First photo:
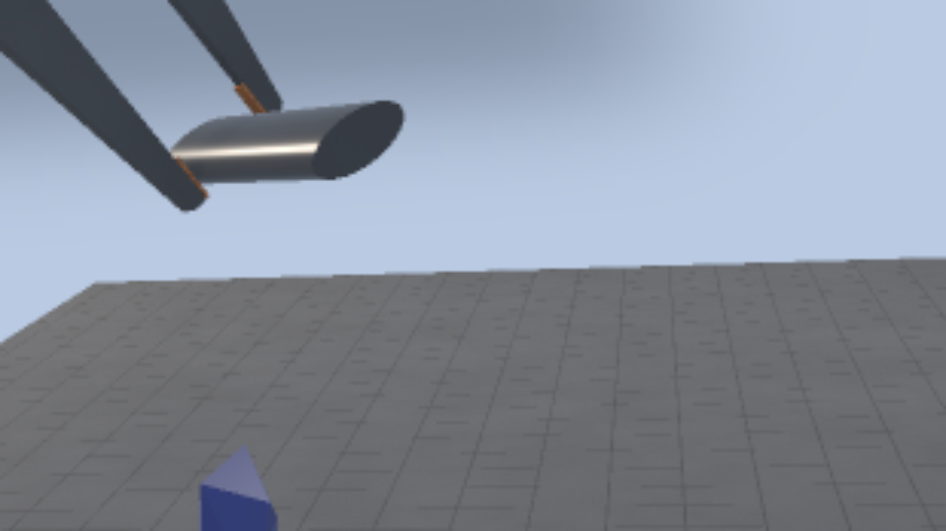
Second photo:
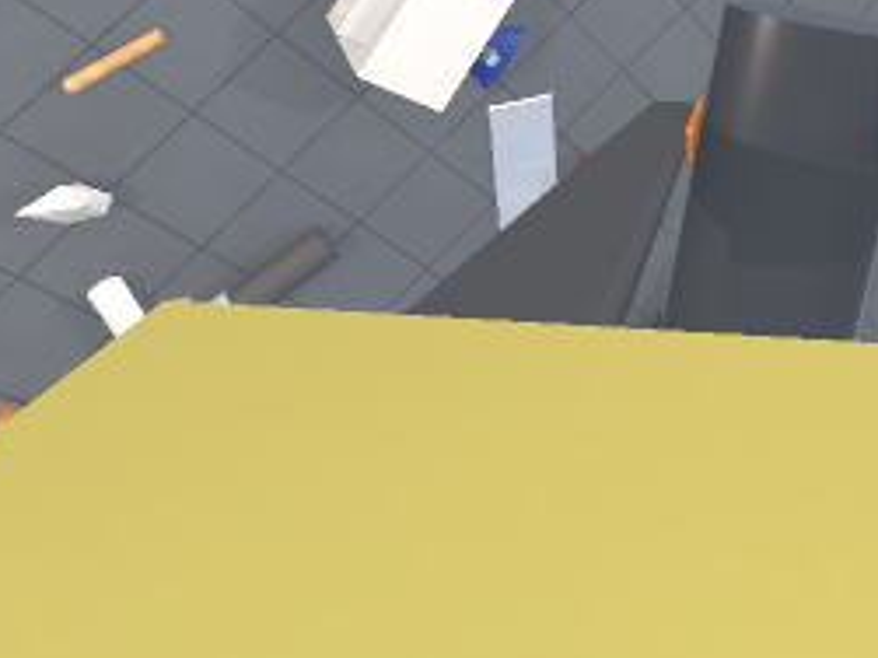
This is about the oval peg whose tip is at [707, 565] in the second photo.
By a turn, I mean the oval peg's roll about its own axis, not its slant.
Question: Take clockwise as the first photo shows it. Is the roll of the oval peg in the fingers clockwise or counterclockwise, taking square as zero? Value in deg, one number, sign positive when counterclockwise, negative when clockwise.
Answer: -11
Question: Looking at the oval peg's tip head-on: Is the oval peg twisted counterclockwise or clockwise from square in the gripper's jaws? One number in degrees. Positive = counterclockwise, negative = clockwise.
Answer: -11
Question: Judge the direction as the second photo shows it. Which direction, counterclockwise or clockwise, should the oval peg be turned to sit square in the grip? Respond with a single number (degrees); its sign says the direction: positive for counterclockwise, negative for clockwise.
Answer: -11
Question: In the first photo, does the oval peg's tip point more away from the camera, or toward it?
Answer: toward
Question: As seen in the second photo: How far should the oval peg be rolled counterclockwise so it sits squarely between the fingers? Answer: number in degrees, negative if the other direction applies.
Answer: -11
